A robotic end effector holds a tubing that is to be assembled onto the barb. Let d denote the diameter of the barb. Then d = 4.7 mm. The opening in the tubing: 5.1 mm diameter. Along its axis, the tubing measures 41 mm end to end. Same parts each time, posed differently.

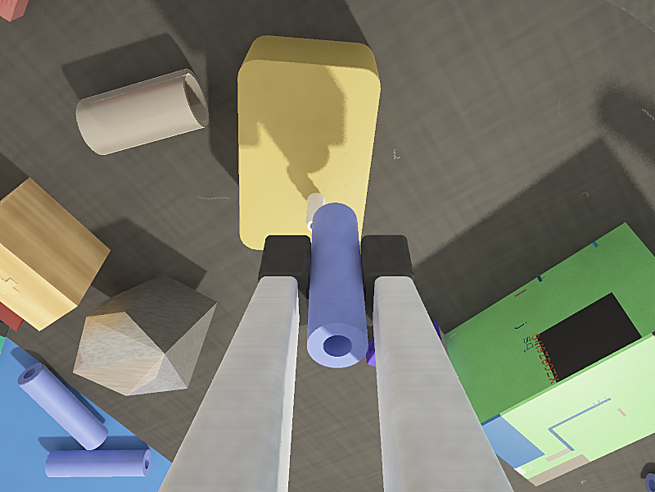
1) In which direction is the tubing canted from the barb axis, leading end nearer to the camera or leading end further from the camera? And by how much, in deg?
0°

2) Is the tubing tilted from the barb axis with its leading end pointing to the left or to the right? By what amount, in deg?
0°
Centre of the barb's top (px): (314, 226)

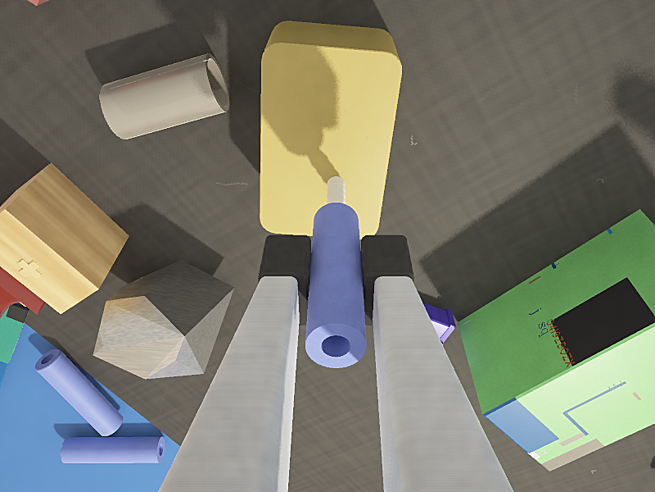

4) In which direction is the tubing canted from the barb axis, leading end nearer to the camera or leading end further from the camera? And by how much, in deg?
0°

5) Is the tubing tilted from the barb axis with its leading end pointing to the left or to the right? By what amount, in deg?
0°
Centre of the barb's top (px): (336, 208)

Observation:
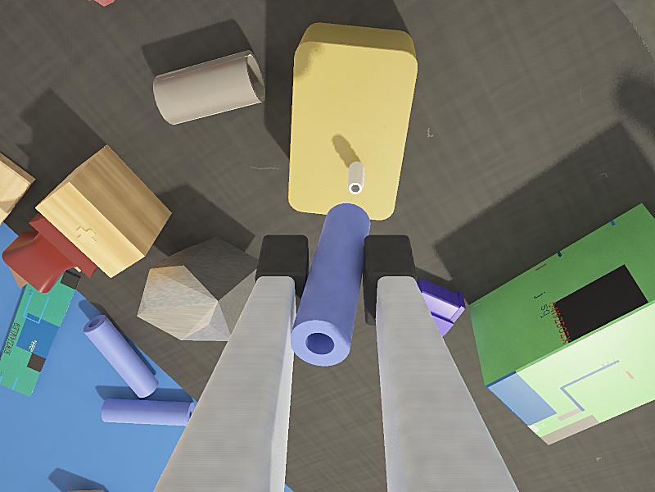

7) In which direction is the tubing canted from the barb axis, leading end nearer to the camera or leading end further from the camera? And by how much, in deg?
0°

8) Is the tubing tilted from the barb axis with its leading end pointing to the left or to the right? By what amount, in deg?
4° right
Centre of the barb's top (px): (355, 188)
